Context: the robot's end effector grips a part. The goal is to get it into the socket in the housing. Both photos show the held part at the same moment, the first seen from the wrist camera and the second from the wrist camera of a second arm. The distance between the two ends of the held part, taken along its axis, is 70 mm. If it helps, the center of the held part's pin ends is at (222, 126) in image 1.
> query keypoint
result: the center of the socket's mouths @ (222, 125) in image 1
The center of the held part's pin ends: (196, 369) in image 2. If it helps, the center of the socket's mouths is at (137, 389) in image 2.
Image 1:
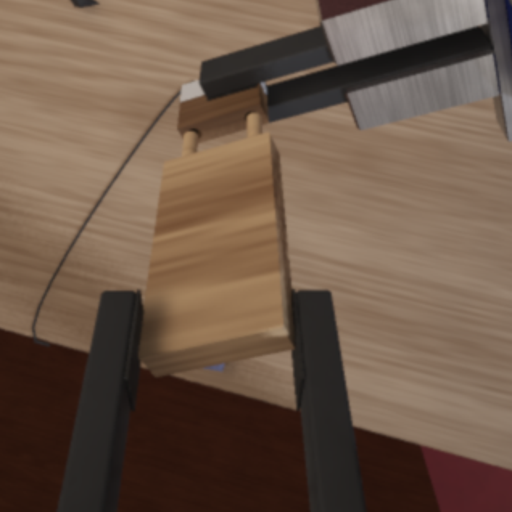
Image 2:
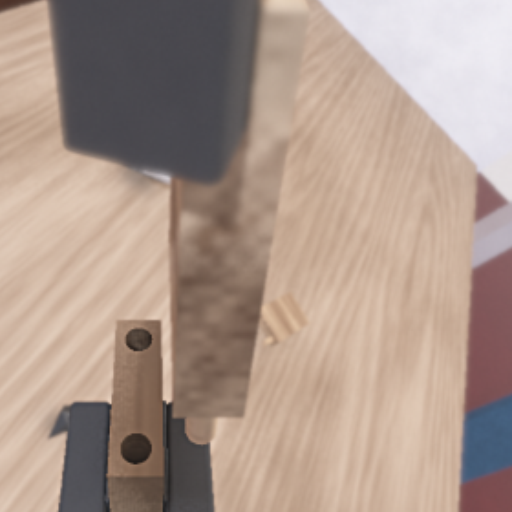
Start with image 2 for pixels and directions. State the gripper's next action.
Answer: Shift the part 9.8 mm to the left and 3.6 mm further from the camera. Then guide it straight in.
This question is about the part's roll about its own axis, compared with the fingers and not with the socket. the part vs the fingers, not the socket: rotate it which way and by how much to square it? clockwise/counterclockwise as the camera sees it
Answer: clockwise, 21°
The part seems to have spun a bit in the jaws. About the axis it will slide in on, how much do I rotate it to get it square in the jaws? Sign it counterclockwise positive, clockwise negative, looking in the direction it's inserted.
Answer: -21°
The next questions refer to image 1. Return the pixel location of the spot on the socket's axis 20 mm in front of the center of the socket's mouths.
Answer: (222, 170)
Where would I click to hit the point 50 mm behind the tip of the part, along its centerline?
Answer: (218, 269)
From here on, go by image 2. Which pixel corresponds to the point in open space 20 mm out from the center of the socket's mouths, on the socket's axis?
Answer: (135, 316)
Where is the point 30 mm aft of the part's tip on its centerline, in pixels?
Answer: (207, 232)
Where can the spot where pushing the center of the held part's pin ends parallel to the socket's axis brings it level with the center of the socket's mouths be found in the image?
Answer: (194, 410)
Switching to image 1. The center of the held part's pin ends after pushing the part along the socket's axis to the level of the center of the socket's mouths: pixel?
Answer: (222, 101)
